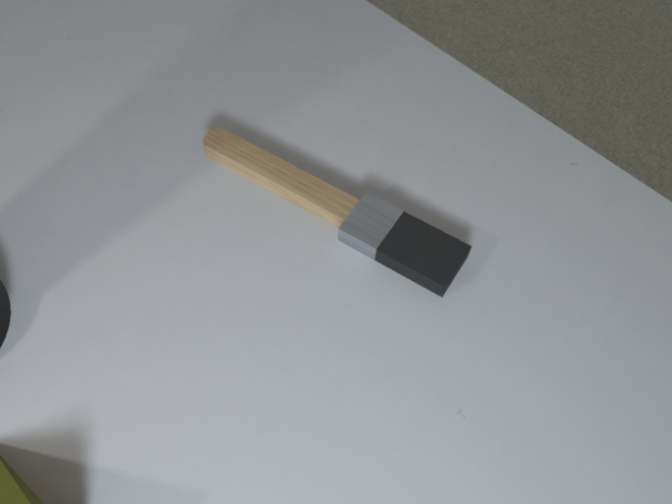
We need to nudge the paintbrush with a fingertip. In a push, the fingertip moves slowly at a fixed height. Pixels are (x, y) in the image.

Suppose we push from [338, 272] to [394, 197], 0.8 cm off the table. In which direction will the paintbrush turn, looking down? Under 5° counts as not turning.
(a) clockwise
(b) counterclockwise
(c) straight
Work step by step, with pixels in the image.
In the image, it goes mostly up.
The center of mass is at [340, 209].
The push's line passes right of the center of mass.
Pushing up, right of the center of mass, turns it counterclockwise.
Answer: b
